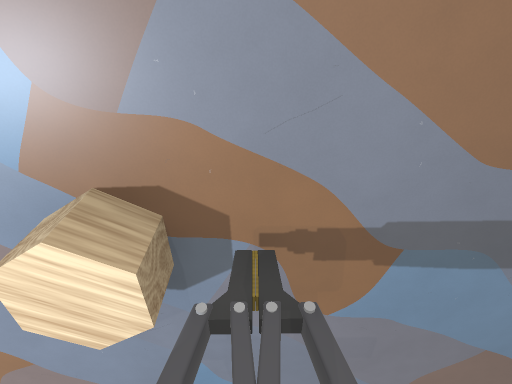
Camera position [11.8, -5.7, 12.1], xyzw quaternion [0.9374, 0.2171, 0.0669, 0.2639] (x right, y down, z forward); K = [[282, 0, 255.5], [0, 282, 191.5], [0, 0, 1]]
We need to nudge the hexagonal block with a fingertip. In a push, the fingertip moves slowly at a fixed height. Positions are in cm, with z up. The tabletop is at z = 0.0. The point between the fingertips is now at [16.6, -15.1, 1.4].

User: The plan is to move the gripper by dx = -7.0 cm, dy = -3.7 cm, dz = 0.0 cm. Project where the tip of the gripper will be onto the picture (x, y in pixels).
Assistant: [101, 261]

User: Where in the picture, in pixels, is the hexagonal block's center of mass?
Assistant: [96, 269]

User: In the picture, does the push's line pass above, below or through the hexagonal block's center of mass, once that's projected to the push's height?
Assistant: Through it

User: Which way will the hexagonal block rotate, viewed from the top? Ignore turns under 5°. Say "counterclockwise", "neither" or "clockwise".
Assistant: neither

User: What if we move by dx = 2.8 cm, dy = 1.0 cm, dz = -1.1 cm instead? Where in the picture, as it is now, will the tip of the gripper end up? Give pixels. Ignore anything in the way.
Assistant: [308, 246]

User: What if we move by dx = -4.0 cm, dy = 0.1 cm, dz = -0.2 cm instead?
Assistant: [182, 227]

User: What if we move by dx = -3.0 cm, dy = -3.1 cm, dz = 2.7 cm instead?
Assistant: [168, 322]

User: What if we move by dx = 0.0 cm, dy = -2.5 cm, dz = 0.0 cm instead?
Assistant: [235, 287]
